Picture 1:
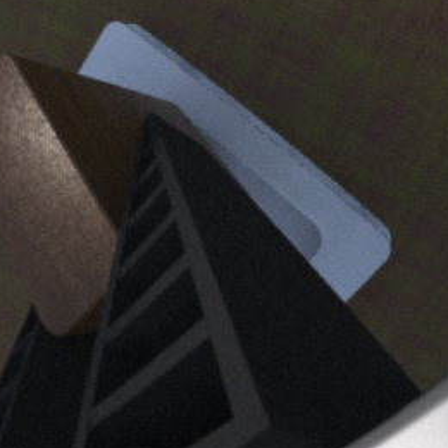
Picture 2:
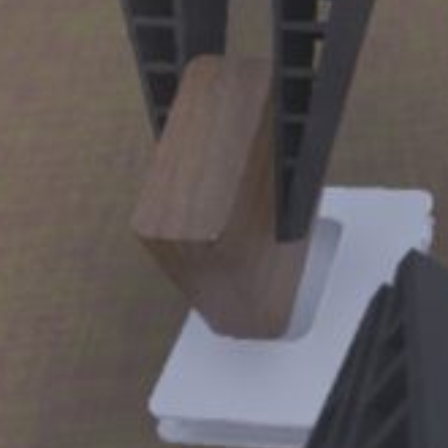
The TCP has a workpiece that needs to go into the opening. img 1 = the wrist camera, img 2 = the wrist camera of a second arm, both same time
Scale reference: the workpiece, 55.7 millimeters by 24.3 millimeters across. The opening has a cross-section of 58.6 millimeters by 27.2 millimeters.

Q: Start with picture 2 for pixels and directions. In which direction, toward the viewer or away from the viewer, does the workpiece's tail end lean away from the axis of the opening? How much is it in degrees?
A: Toward, 18 degrees
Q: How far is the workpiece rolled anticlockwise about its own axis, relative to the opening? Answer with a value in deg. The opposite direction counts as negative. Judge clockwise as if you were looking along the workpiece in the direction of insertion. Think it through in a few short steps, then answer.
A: Across its leading end, its midline runs from (232, 251) to (306, 257)
Matched to the opening, that would run from (231, 253) to (307, 254)
So it's rolled about 4° clockwise
=> -4
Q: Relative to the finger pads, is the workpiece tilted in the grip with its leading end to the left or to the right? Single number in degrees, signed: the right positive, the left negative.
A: 0
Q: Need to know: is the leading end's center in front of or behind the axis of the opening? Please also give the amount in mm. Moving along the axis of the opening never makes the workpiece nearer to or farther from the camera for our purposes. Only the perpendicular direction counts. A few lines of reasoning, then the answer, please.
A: Picture 2: leading end at (268, 254), opening at (285, 271)
Picture 1: leading end at (196, 197), opening at (220, 205)
Let g be the gap along the axis, d the offset away from picture 2's camera, and s the offset to the right in picture 2
s ≈ -3.8 mm
In picture 2 it looks 6.0 mm out along the axis: 0.77 g + 0.64 d + 0.01 s = 6.0
In picture 1 it looks -5.6 mm across the axis (down is positive): 0.84 d + 0.55 s = -5.6
Solving: g = 11.3 mm, d = -4.2 mm
=> In front, 4.2 mm
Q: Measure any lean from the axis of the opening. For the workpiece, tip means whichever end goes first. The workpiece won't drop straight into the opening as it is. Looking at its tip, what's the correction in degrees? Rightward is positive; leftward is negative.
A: -10°
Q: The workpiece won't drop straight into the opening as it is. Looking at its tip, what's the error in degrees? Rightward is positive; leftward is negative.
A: +10°
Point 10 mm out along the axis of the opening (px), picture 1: (209, 214)
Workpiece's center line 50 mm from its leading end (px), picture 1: (47, 184)
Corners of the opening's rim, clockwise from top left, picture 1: (169, 103), (330, 238), (268, 304), (120, 174)
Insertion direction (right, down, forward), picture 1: [0.45, -0.16, 0.88]
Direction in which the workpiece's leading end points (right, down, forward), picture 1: [0.65, 0.11, 0.75]
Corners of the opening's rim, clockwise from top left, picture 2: (267, 212), (346, 215), (306, 341), (214, 336)
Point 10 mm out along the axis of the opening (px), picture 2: (280, 246)
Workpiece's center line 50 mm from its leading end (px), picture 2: (212, 155)
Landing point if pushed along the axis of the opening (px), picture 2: (274, 282)
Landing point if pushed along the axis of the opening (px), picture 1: (210, 188)
